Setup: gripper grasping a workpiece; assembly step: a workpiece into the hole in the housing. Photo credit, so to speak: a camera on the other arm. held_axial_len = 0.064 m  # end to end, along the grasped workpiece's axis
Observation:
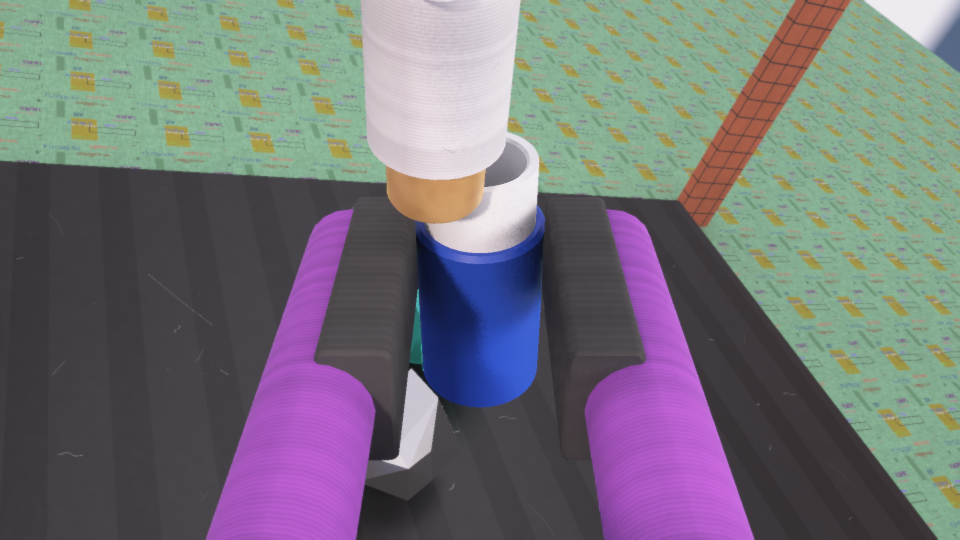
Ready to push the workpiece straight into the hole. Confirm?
Not yet. Tilt the workpiece's rear end 3.3° left and 6.6° away from the camera, pivoting on its tip. Shift the workpiece 6.2 mm right and 9.8 mm away from the camera. Then guide it straight in.
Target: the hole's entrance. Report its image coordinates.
[479, 158]
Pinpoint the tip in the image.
[435, 192]
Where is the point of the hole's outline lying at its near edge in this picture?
[481, 185]
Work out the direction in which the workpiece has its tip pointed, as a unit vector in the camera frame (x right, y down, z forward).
[-0.06, 0.69, 0.72]
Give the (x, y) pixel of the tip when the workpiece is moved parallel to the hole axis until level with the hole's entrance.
[435, 199]
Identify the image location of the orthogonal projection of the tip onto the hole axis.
[479, 152]
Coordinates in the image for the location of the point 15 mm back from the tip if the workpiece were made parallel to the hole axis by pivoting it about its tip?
[430, 89]
